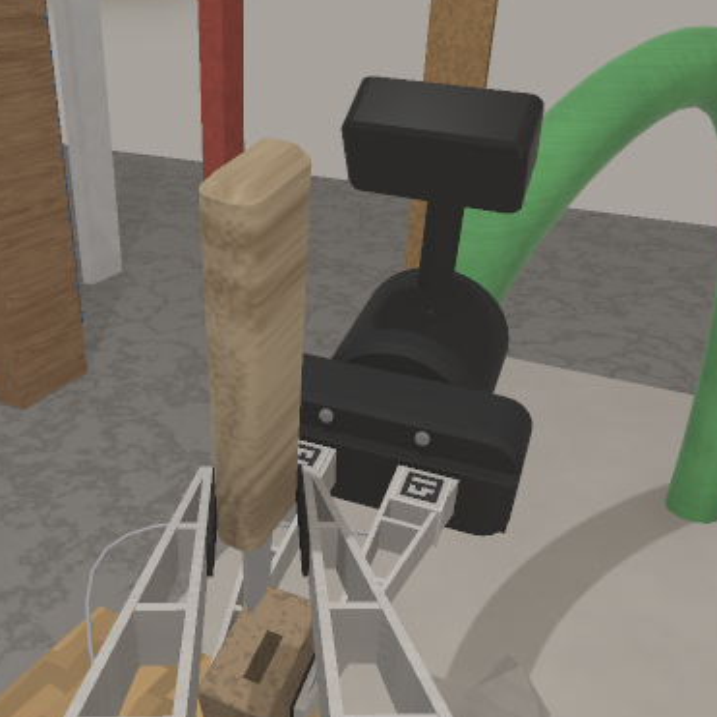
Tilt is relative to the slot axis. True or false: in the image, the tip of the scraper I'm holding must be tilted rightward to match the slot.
True

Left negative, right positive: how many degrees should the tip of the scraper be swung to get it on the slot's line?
4.4°

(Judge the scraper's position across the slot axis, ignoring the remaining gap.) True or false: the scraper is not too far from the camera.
False

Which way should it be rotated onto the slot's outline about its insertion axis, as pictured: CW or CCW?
CCW

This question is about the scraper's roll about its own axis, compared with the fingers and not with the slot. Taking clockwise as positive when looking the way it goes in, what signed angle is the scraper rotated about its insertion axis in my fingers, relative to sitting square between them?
31.4°

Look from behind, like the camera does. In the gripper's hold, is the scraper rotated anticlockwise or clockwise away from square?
It's rotated clockwise by 31.4 degrees.

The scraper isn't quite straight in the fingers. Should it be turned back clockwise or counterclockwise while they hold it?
It should be turned back counterclockwise, 31.4 degrees.
